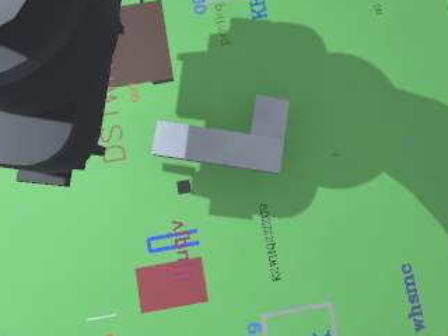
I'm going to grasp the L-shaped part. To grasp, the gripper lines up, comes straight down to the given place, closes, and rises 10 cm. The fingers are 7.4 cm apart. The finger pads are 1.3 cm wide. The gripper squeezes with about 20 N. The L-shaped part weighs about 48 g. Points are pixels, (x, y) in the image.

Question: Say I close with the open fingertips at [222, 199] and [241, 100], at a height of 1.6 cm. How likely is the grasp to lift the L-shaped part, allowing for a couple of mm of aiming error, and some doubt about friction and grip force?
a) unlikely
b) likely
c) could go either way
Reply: c
